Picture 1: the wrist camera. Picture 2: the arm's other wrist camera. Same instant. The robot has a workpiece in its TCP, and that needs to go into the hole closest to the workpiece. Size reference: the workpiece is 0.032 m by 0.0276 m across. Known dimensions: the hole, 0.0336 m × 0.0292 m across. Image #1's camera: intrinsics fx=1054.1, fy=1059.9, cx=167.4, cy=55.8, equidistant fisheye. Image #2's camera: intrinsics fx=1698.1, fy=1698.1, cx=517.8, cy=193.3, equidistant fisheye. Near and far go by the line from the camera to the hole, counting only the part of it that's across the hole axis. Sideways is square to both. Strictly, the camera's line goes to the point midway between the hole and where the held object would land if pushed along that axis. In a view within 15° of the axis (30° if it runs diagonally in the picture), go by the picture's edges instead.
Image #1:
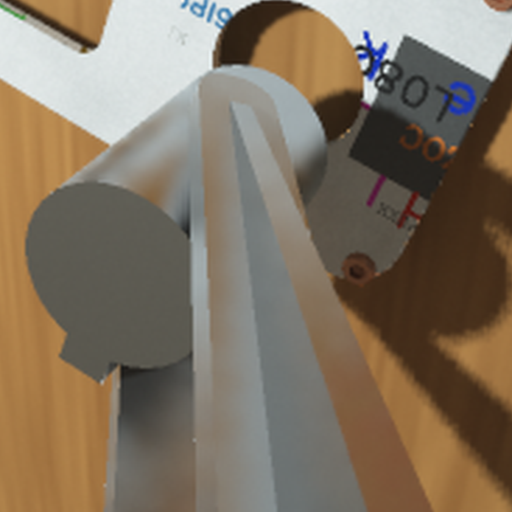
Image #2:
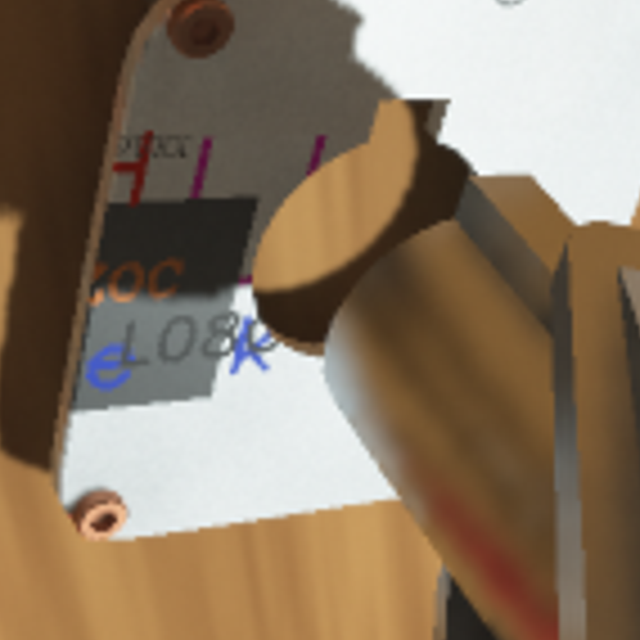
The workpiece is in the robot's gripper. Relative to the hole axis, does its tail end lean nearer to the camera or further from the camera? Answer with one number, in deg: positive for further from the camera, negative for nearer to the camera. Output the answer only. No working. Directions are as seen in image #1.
-3

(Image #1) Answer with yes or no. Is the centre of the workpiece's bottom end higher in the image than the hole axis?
No

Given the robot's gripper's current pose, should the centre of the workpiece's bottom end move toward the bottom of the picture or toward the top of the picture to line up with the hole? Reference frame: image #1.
Up

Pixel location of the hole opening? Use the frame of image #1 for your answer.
[286, 77]

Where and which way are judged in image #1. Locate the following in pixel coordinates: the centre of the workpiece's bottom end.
[248, 144]

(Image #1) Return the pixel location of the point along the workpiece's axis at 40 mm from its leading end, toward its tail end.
[133, 260]

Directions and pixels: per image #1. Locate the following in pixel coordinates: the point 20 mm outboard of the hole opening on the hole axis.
[239, 122]

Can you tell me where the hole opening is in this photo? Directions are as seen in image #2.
[372, 251]

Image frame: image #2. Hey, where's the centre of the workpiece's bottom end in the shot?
[447, 325]

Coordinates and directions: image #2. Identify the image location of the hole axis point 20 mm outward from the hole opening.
[462, 357]

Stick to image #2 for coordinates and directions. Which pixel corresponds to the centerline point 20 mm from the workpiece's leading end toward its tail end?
[547, 454]

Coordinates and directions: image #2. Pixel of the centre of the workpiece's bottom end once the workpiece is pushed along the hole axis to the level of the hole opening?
[360, 224]

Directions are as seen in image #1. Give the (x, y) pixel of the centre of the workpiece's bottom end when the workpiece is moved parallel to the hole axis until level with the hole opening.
[291, 101]

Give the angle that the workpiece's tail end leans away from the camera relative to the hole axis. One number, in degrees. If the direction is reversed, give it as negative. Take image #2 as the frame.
+1
